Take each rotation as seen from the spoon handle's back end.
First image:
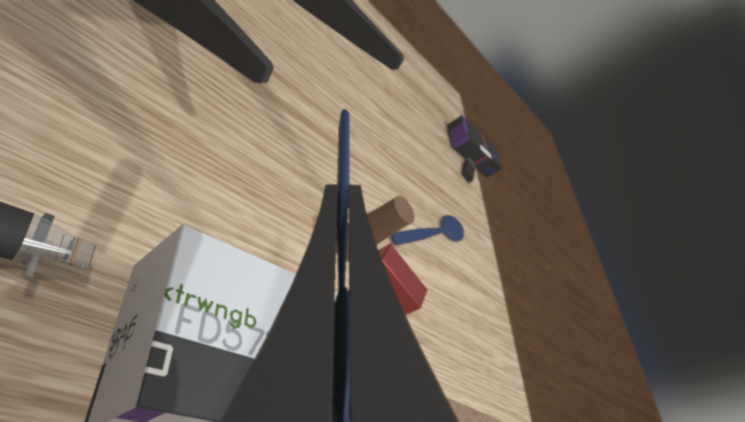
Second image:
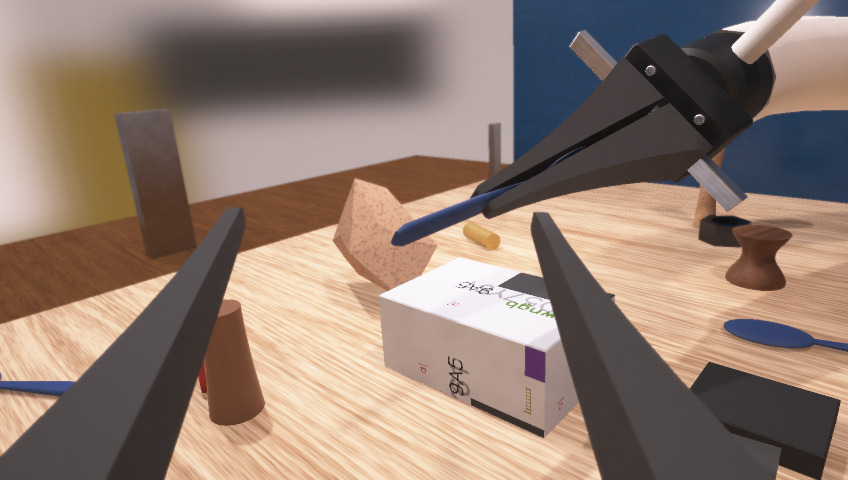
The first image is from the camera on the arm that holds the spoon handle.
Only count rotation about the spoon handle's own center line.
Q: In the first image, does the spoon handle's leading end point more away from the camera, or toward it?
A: away

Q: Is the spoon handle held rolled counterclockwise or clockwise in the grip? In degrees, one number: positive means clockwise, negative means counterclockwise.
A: 7
